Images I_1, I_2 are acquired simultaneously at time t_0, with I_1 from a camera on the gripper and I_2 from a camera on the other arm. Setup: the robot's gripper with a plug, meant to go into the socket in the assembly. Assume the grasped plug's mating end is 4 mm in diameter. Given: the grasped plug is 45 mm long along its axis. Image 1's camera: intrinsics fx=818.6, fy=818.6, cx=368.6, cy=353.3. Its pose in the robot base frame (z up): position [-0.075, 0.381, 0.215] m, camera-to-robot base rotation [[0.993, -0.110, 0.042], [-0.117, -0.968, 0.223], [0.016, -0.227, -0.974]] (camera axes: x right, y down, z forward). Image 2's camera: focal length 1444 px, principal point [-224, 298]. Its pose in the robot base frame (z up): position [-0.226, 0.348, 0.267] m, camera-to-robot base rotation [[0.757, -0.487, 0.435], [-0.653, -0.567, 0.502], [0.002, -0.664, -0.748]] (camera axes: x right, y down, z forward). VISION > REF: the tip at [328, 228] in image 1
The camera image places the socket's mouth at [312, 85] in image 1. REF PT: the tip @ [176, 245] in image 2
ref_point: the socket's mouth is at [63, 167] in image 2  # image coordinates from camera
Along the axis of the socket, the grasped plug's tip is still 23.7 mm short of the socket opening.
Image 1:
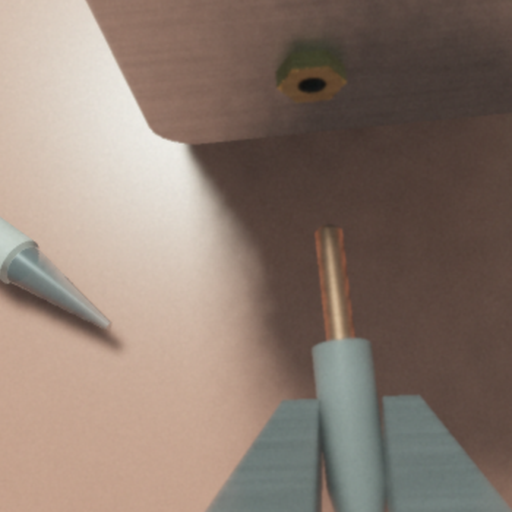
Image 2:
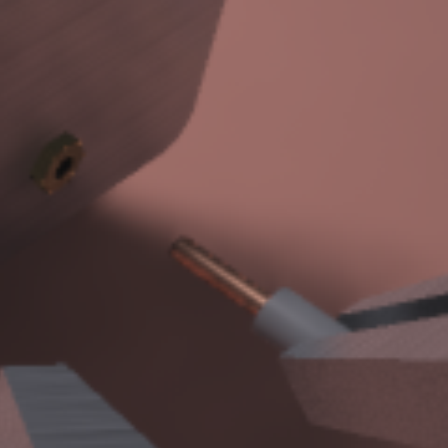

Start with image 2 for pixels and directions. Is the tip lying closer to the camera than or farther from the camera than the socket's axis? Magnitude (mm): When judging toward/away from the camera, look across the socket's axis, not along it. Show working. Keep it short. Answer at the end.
Image 2: tip at [176, 245], socket at [63, 167]
Image 1: tip at [328, 228], socket at [312, 85]
Let g be the gap along the axis, d the offset away from image 2's camera, and s the offset downward in image 2
s ≈ -0.1 mm
In image 2 it looks 21.5 mm out along the axis: 0.91 g + 0.41 d = 21.5
In image 1 it looks 0.0 mm across the axis (right is positive): 0.67 d - 0.74 s = 0.0
Solving: g = 23.7 mm, d = -0.1 mm
Final answer: closer, 0.1 mm
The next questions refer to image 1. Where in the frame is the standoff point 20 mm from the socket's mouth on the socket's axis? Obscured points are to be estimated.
[325, 205]
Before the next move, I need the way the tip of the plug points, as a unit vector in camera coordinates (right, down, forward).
[-0.12, -0.97, 0.22]
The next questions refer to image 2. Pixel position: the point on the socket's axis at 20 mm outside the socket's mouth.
[157, 233]
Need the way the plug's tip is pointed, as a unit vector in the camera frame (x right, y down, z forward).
[-0.65, -0.57, 0.50]
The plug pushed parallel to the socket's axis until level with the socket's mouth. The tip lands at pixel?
[63, 167]
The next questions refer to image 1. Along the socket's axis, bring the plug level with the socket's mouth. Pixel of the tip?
[312, 84]
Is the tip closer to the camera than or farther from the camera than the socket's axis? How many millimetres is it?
closer, 0.1 mm
